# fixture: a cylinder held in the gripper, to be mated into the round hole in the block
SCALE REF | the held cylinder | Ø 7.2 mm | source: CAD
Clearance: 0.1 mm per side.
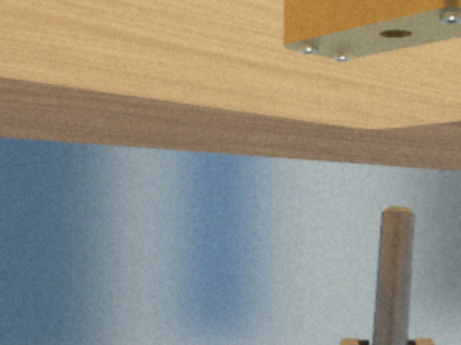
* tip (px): (398, 208)
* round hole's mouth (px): (395, 33)
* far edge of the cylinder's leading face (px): (398, 210)
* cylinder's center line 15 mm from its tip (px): (393, 280)
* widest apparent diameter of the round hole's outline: 34 px
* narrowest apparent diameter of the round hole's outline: 8 px
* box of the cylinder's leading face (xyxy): [387, 206, 410, 210]
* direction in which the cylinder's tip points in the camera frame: [0.09, -0.97, 0.25]
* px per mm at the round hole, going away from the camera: 1.1
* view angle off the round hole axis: 76.2 degrees
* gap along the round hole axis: 38.4 mm
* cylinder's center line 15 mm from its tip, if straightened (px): (399, 280)
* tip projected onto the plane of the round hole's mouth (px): (397, 29)

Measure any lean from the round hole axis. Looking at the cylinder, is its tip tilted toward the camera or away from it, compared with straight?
away

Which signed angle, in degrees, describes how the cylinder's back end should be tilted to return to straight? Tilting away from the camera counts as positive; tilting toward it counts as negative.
+9.4°

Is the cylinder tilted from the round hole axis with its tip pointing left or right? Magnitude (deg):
4.1 degrees right

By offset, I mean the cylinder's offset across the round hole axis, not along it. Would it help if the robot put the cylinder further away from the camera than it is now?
Yes

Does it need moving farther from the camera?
Yes.
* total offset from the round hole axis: 3.7 mm
